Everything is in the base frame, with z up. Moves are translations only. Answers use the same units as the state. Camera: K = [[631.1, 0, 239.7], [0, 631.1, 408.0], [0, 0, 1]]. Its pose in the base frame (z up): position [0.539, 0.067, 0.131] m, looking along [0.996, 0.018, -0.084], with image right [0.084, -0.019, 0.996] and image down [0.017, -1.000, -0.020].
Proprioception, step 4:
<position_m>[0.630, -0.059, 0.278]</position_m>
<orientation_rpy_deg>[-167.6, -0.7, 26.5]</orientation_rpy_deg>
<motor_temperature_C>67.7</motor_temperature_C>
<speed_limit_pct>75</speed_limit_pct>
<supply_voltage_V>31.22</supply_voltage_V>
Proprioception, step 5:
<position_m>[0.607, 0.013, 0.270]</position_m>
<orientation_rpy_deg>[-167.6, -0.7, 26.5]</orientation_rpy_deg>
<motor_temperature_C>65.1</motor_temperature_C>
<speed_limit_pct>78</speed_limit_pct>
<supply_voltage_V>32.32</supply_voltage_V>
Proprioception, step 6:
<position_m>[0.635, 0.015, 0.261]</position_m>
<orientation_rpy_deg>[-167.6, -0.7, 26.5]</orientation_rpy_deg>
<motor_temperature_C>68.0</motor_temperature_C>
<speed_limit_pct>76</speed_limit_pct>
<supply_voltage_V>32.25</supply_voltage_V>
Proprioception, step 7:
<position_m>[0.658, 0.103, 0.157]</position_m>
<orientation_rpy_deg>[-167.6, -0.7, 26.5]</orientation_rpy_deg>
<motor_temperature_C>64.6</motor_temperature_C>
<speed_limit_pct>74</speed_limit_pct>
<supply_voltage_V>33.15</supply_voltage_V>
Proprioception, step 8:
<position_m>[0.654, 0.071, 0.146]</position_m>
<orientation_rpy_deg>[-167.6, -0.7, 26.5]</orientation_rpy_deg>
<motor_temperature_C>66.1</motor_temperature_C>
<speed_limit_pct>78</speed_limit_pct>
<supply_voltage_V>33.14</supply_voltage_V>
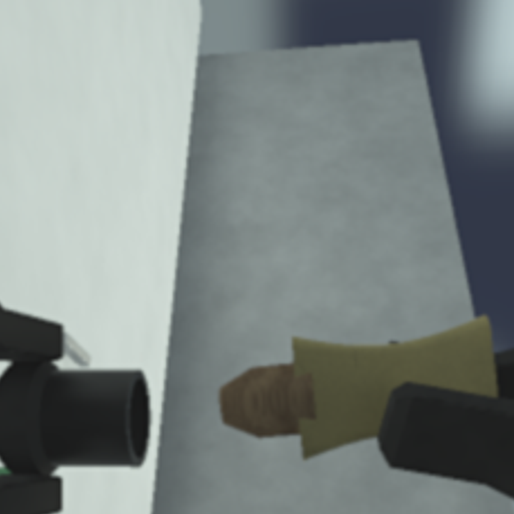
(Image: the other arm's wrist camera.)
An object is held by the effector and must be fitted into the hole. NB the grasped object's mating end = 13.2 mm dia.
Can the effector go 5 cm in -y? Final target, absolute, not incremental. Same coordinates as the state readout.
[0.654, 0.021, 0.146]
